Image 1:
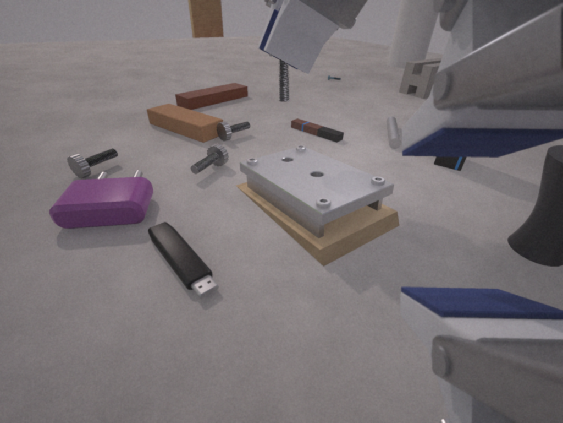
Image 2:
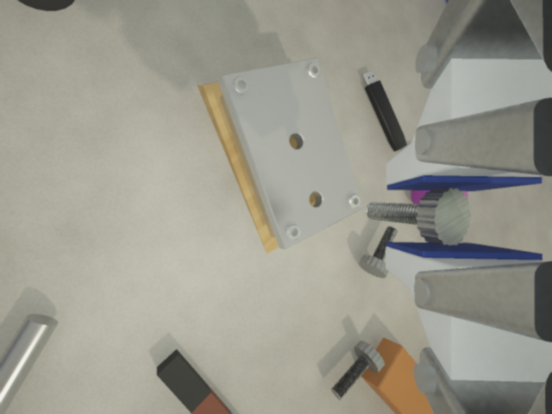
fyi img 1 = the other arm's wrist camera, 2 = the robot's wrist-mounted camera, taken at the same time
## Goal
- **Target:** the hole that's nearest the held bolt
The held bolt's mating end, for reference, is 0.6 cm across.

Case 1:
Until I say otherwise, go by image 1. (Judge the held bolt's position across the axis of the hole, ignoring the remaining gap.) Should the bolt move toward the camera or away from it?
toward

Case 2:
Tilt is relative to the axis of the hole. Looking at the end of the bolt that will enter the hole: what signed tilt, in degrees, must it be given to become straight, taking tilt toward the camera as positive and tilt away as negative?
-4°

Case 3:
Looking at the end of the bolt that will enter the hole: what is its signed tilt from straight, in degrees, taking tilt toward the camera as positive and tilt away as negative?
4°

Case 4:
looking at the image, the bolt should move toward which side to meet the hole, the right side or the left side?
the right side

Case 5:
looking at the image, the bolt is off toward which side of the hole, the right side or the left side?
the left side

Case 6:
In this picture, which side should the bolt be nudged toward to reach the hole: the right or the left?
It should be nudged toward the right.
